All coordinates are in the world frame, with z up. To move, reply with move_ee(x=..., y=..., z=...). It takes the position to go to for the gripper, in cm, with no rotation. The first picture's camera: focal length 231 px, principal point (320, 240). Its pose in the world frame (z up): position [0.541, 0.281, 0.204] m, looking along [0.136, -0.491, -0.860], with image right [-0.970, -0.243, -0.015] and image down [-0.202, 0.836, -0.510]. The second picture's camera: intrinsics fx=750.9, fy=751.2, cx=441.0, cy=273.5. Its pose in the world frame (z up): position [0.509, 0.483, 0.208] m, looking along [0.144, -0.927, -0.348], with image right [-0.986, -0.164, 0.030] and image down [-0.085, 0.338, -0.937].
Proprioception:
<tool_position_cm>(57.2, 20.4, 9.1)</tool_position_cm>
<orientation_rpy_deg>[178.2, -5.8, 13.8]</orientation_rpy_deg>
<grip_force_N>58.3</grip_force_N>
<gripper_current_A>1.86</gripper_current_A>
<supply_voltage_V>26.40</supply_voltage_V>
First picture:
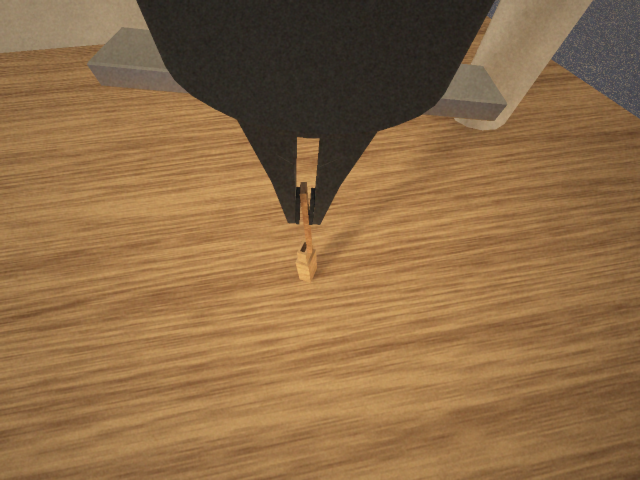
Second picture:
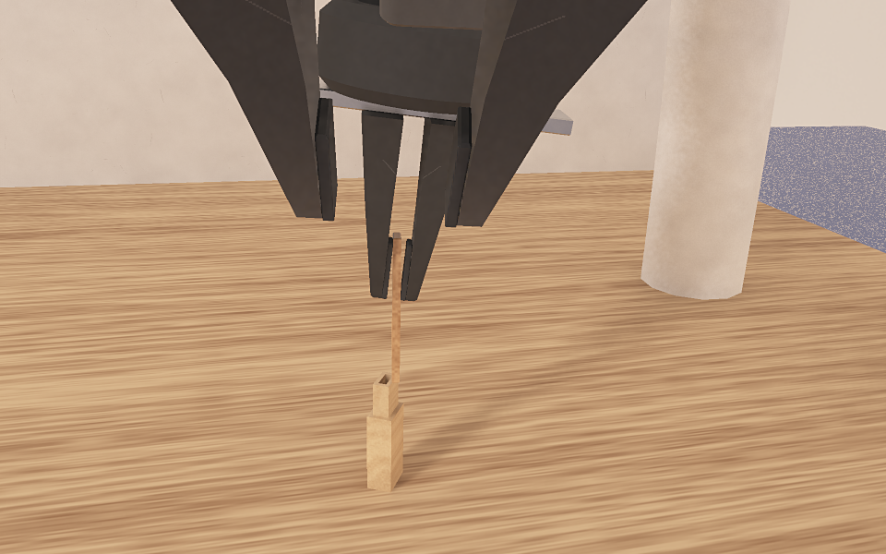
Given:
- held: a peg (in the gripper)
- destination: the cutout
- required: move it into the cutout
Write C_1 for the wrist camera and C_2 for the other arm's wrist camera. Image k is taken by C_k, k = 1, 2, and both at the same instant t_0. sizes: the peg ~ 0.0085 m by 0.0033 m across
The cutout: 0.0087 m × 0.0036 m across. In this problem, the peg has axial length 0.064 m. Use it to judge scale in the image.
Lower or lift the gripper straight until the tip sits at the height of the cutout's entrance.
move_ee(x=57.2, y=20.4, z=9.0)
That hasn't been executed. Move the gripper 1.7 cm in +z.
move_ee(x=57.2, y=20.4, z=10.8)
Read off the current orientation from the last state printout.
[178.2, -5.8, 13.8]
